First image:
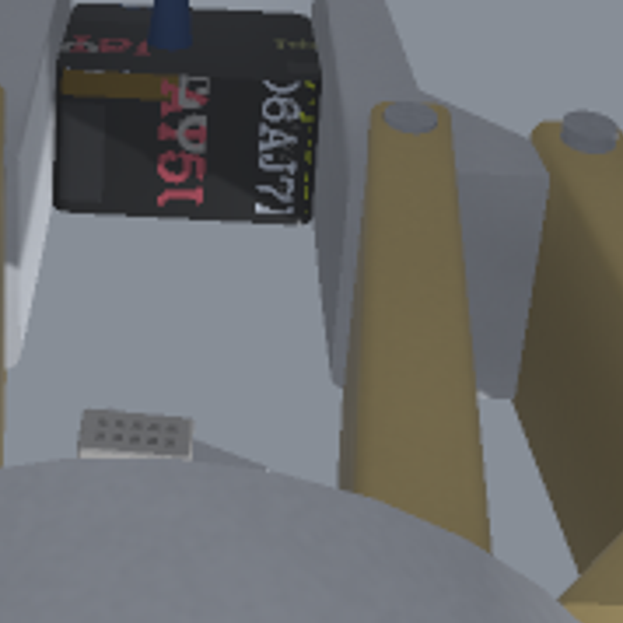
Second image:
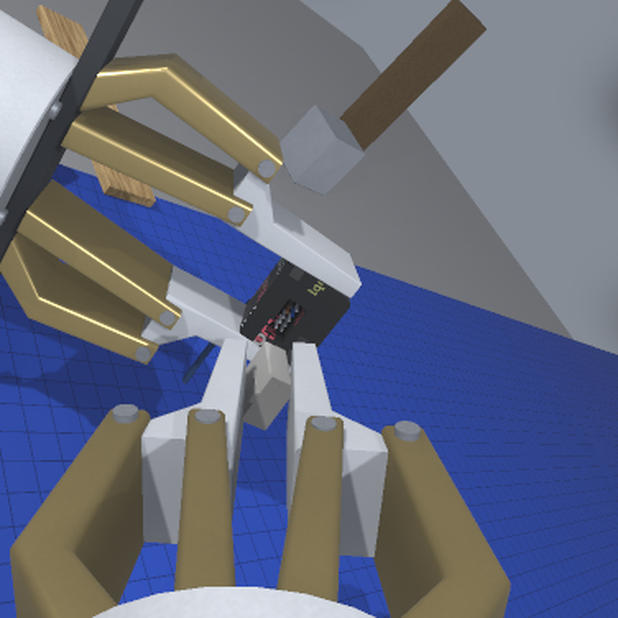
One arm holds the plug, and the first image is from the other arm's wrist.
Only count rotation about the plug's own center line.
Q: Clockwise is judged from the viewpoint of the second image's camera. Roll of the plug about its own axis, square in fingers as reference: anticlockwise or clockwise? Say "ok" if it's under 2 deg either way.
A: clockwise

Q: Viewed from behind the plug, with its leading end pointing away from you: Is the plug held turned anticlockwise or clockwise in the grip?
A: clockwise

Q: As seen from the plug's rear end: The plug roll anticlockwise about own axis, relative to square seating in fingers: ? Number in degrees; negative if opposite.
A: -29
